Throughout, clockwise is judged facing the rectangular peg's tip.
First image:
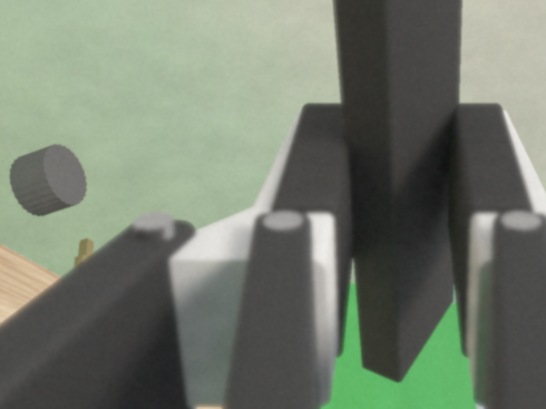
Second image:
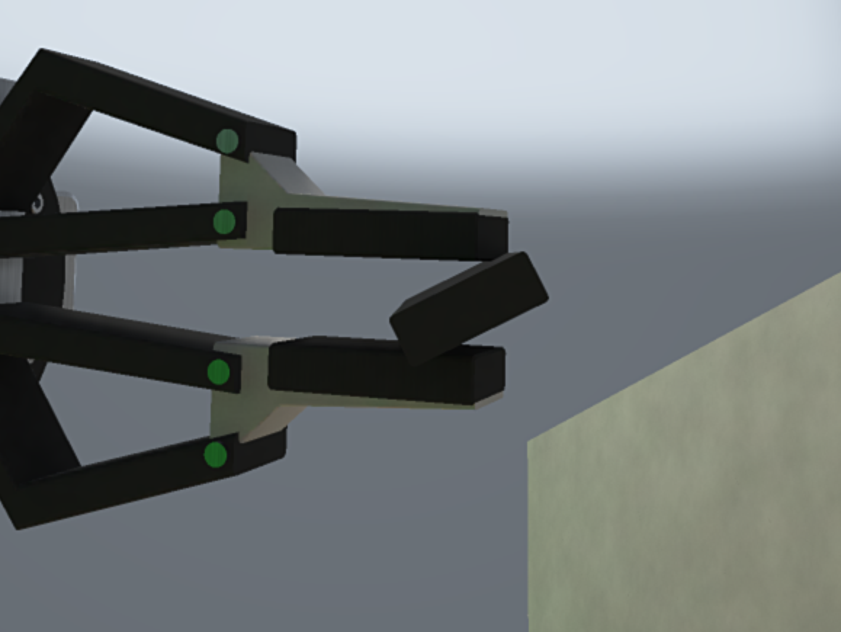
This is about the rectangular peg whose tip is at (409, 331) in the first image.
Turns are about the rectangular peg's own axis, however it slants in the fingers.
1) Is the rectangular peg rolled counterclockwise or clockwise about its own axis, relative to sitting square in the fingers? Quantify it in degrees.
Counterclockwise, 28°

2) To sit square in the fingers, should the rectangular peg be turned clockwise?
Yes
